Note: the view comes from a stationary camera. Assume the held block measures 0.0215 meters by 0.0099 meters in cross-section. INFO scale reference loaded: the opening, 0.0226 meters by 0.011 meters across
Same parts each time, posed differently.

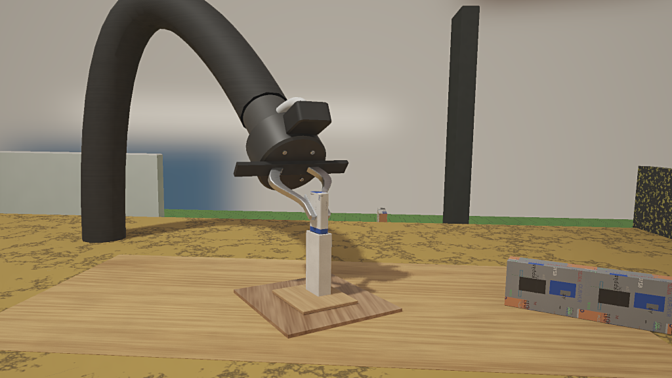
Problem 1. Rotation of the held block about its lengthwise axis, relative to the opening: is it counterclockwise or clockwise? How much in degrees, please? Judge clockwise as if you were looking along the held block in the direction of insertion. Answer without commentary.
0 degrees
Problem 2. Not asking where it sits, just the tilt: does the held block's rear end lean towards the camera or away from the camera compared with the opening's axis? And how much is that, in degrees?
0 degrees
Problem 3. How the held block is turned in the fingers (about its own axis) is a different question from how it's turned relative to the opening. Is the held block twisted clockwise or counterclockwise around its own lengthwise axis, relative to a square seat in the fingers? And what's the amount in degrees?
0 degrees
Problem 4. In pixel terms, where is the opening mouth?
(318, 232)
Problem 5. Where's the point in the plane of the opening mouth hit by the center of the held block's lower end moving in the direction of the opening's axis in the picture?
(318, 232)
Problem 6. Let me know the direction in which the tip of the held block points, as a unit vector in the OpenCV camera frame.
[-0.02, 0.99, 0.12]
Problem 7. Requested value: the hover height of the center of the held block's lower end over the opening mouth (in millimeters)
0.2 mm

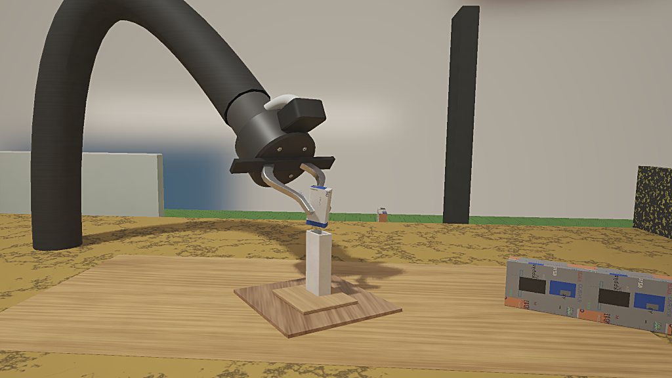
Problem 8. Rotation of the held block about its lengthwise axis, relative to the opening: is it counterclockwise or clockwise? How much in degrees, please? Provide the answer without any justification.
counterclockwise, 40 degrees
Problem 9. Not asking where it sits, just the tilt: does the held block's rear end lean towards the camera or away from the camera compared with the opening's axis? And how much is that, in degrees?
towards, 7 degrees
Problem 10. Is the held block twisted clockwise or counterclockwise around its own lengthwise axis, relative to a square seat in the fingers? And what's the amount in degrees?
counterclockwise, 30 degrees
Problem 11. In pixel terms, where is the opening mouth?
(318, 232)
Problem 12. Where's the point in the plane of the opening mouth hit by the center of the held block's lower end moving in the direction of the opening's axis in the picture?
(316, 229)
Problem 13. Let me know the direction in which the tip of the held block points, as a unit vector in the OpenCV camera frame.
[-0.13, 0.96, 0.24]
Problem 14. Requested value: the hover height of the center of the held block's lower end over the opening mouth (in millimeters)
4.4 mm

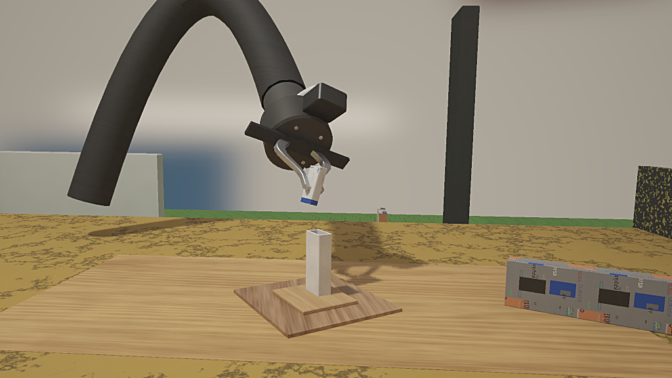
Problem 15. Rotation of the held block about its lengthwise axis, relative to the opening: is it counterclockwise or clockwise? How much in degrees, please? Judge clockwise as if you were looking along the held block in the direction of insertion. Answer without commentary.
0 degrees
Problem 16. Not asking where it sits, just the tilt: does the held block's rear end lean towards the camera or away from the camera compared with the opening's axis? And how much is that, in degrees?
away, 9 degrees
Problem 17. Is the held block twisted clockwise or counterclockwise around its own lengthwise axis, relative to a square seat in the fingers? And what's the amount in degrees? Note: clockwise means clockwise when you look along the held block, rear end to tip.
0 degrees
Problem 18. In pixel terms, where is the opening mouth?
(318, 232)
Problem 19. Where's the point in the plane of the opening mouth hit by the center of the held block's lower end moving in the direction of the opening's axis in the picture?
(308, 227)
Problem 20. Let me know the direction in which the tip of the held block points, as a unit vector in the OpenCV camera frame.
[-0.27, 0.96, -0.05]
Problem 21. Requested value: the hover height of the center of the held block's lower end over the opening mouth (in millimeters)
25.6 mm

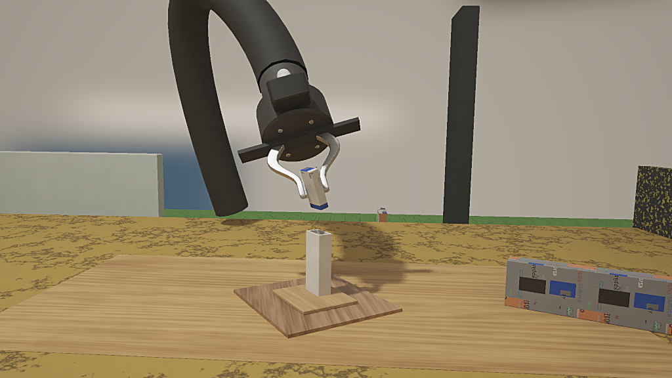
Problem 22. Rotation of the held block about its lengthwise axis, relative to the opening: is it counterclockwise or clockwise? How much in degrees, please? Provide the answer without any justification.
0 degrees
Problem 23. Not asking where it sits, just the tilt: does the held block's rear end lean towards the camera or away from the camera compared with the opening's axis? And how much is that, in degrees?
towards, 10 degrees
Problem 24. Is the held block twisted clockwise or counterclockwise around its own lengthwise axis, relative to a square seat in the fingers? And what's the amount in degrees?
counterclockwise, 27 degrees
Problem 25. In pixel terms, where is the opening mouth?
(318, 232)
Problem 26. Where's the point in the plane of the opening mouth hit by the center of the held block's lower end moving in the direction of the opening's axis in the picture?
(319, 232)
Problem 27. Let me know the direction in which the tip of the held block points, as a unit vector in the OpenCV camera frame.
[0.25, 0.92, 0.29]
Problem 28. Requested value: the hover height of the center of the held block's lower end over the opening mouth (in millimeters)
25.8 mm

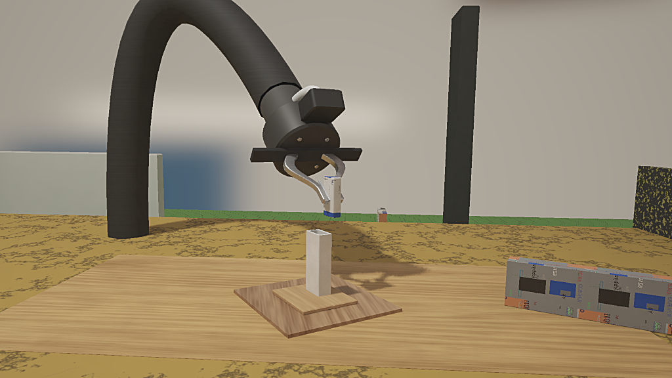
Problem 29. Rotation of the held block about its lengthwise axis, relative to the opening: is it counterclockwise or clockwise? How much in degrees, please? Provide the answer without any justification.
clockwise, 3 degrees
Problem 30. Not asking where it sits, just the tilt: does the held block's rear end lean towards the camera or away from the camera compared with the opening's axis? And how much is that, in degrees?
0 degrees
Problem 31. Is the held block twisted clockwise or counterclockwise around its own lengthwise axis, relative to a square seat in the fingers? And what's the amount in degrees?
0 degrees
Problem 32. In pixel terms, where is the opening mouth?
(318, 232)
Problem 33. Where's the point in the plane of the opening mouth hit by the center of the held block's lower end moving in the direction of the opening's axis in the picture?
(331, 229)
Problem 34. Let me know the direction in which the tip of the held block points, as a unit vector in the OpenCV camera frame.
[-0.02, 0.99, 0.12]
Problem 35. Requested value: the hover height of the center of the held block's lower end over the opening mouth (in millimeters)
14.4 mm

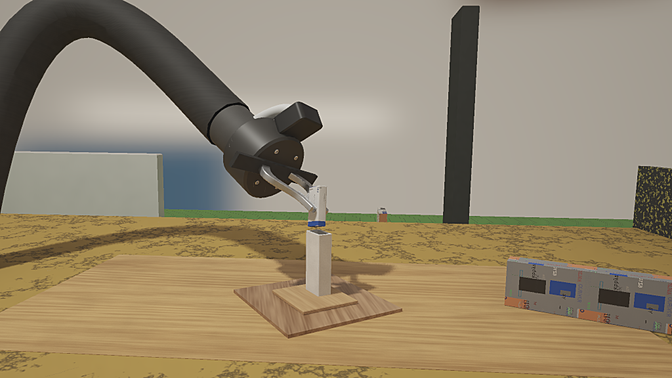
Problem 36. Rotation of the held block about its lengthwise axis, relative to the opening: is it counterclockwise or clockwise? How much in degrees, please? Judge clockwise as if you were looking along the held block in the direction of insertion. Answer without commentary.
clockwise, 1 degree
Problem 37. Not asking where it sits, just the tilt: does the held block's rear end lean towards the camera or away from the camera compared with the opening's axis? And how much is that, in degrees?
away, 15 degrees
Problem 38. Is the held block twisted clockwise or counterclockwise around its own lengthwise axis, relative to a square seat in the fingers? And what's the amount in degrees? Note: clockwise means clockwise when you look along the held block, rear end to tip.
clockwise, 26 degrees
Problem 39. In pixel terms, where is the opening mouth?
(318, 232)
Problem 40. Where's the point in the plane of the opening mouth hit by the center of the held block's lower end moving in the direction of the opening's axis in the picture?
(316, 231)
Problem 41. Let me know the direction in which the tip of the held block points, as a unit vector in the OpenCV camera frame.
[-0.04, 0.99, -0.14]
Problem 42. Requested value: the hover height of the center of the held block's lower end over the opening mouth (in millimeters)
5.4 mm

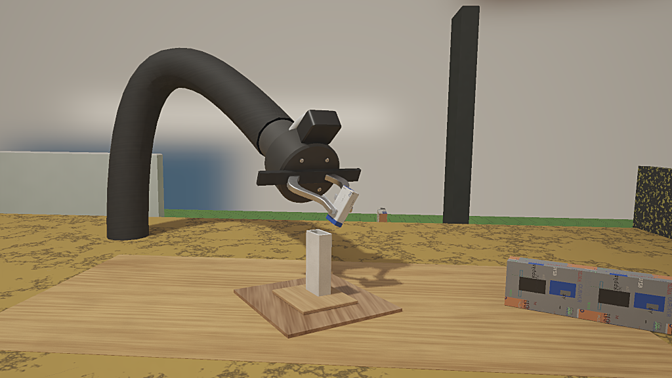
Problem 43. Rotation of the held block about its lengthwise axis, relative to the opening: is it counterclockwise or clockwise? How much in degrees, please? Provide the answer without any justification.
clockwise, 1 degree
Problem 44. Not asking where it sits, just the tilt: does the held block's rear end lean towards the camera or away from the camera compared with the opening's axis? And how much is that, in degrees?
away, 1 degree
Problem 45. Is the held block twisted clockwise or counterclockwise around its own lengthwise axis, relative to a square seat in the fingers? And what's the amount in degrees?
clockwise, 4 degrees
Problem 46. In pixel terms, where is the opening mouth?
(318, 232)
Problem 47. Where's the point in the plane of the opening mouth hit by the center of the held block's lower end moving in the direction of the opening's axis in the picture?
(332, 227)
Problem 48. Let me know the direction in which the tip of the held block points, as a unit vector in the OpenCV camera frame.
[-0.48, 0.87, 0.08]
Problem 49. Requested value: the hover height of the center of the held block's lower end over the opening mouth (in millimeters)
5.0 mm

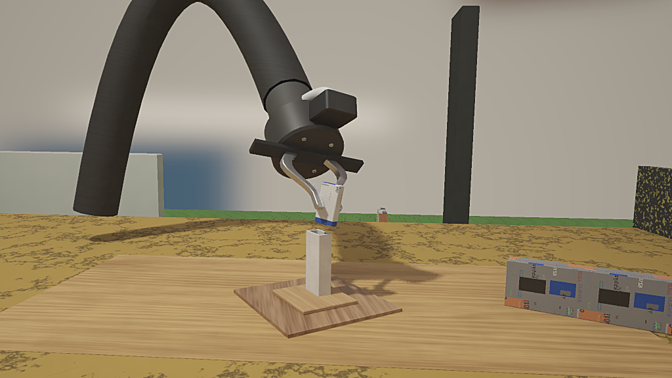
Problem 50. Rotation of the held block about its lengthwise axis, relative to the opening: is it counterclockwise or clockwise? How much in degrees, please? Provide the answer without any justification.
counterclockwise, 26 degrees
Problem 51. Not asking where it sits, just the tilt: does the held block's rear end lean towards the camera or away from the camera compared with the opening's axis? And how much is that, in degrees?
away, 2 degrees
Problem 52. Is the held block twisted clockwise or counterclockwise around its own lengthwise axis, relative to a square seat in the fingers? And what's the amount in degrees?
counterclockwise, 26 degrees
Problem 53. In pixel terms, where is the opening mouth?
(318, 232)
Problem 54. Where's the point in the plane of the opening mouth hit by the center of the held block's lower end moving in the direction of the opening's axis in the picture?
(325, 234)
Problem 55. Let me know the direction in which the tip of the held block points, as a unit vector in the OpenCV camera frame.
[-0.20, 0.98, 0.08]
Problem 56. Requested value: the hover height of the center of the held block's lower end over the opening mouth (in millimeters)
10.3 mm
